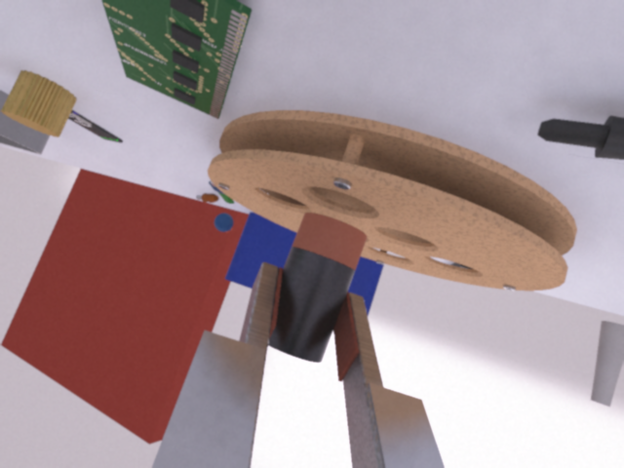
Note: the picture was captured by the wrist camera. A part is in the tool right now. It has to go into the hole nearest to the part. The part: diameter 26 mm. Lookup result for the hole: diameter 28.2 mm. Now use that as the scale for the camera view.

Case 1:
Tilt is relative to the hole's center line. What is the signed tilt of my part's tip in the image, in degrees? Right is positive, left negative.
2°

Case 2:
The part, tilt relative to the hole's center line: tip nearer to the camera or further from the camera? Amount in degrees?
Nearer, 1 degree
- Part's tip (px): (335, 225)
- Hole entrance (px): (339, 203)
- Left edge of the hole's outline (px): (306, 192)
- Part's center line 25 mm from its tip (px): (313, 285)
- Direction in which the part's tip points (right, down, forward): [0.36, -0.93, 0.13]
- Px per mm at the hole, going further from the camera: 0.6
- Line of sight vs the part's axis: 80 degrees

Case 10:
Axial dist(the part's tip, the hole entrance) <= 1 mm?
No
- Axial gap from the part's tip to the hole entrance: 9.1 mm
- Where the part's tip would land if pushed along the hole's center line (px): (343, 203)
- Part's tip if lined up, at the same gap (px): (332, 224)
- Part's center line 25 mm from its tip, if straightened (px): (315, 286)
